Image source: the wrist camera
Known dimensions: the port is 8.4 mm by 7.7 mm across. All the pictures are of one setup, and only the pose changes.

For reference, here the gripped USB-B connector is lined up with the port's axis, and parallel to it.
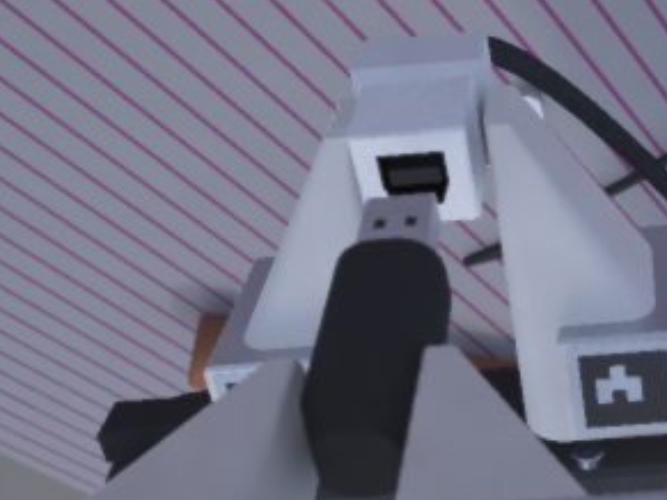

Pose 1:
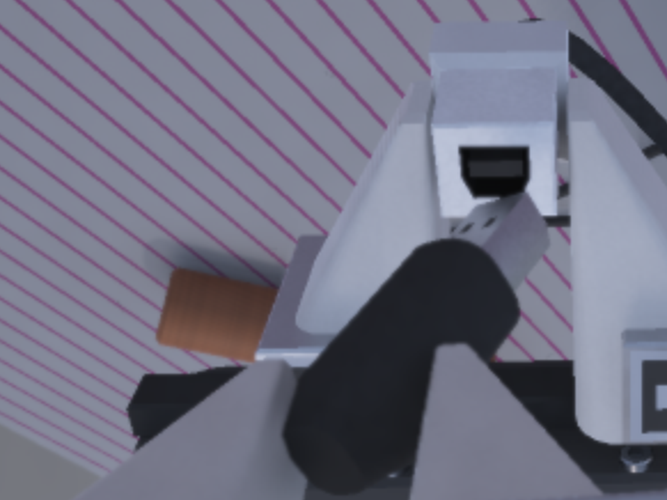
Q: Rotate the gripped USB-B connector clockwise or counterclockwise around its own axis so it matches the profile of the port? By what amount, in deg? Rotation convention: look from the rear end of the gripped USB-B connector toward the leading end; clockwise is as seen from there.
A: Clockwise, 30°
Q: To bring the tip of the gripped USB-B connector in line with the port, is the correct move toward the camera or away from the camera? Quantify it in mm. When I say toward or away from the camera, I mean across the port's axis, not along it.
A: Toward, 1.2 mm
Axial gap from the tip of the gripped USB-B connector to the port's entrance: 8.1 mm

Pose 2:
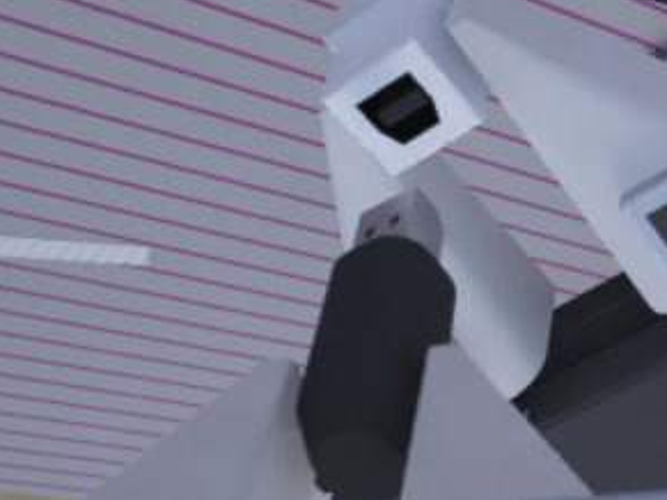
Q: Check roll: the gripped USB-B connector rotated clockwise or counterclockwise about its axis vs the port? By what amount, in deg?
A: Clockwise, 4°
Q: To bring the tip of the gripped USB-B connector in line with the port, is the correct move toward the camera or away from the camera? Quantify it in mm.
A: Toward, 8.5 mm
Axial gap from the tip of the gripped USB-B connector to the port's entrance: 9.6 mm

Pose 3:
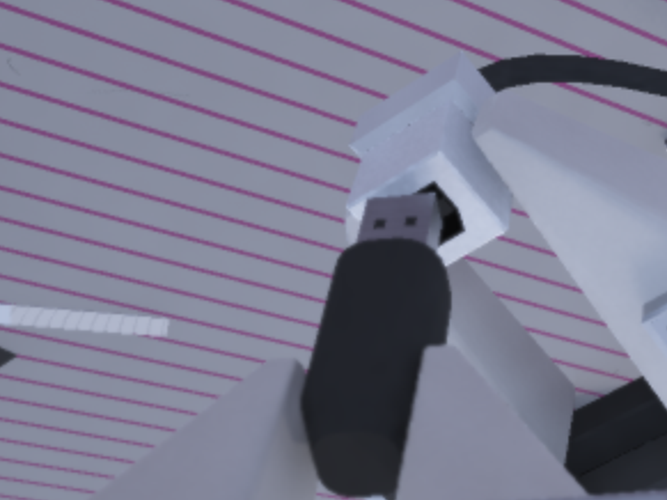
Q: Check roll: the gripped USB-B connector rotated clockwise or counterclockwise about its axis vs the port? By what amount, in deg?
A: Clockwise, 29°
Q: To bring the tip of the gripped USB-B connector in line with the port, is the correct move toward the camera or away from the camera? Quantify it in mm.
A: Away, 0.8 mm
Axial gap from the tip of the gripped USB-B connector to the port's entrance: 2.2 mm

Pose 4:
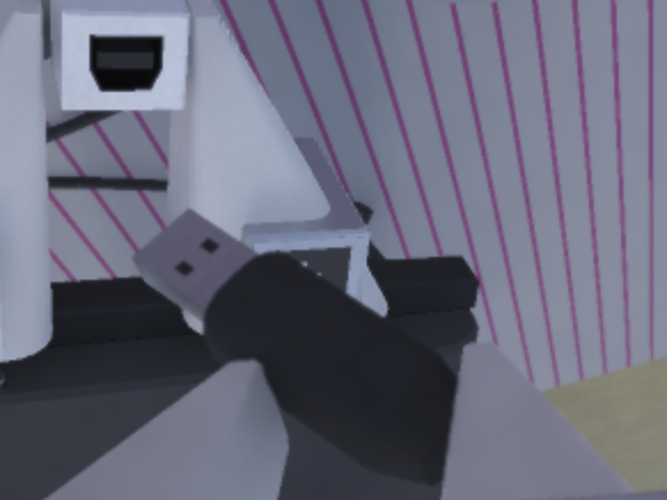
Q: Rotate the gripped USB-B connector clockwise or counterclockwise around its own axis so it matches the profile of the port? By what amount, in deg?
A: Clockwise, 24°
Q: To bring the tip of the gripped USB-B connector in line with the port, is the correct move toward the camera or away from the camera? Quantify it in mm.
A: Toward, 5.5 mm
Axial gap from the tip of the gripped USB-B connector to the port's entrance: 30.1 mm

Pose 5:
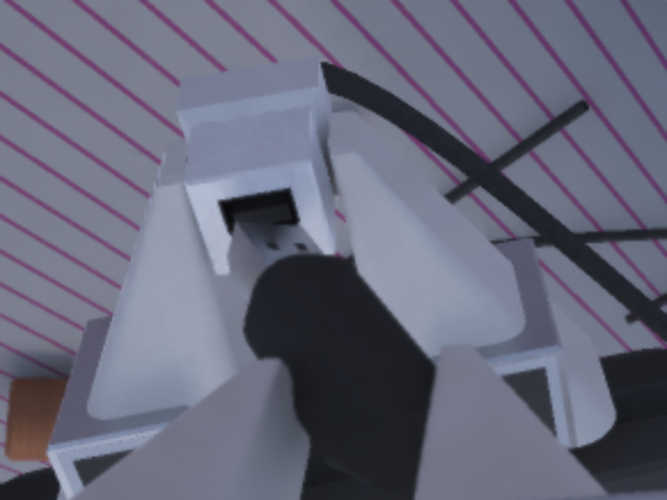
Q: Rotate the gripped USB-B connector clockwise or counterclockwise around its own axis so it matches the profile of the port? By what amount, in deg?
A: Counterclockwise, 29°
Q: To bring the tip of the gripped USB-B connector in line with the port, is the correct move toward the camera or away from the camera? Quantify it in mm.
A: Toward, 2.2 mm
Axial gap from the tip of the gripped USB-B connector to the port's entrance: 2.9 mm

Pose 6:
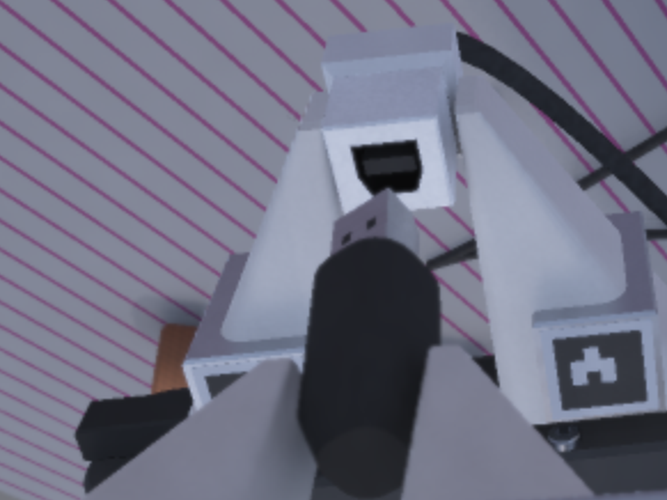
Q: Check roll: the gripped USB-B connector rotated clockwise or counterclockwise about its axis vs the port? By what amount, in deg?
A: Counterclockwise, 27°
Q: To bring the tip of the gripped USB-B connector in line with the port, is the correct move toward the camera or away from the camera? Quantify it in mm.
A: 0.0 mm
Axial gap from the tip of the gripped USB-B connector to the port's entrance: 12.2 mm

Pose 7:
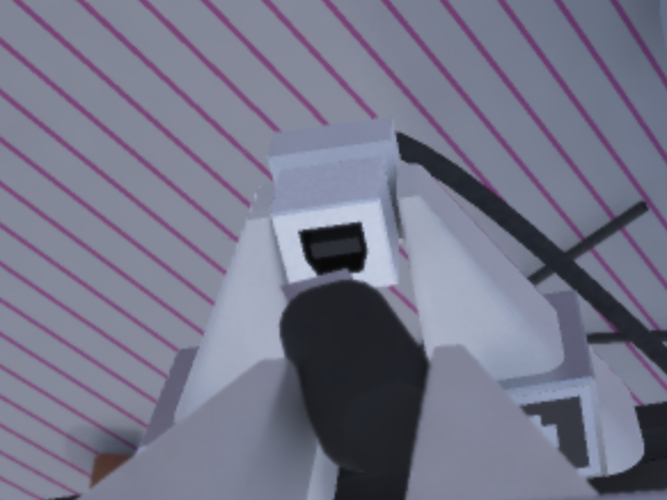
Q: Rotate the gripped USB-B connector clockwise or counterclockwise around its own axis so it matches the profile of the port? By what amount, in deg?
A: 0°
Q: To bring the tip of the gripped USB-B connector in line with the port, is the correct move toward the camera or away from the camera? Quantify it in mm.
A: Away, 2.5 mm
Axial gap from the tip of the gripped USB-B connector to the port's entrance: 17.4 mm
